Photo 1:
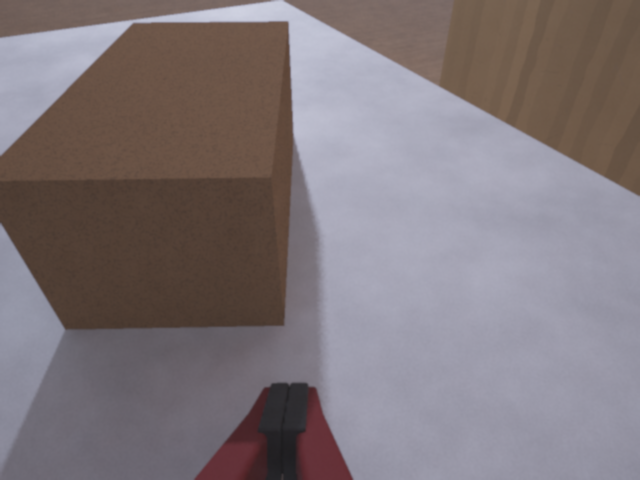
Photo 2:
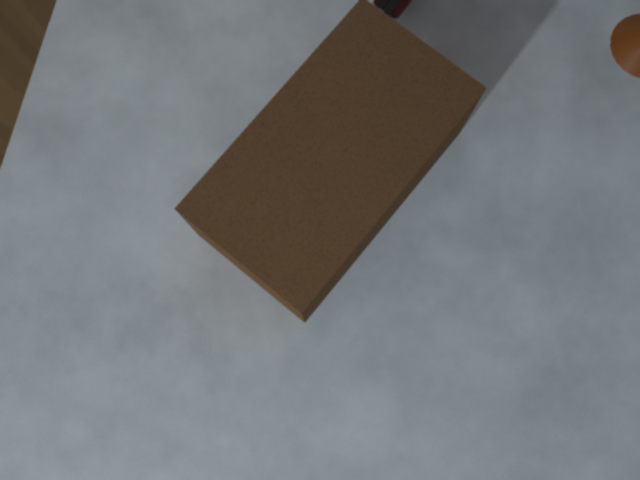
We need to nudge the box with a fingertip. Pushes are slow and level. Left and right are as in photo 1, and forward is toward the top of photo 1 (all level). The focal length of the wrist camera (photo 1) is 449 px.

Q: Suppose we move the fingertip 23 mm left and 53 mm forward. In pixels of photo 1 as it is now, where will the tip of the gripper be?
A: [242, 286]

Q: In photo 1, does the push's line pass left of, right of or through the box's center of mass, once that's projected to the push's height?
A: Through it

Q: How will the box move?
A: It slides along with almost no turn.
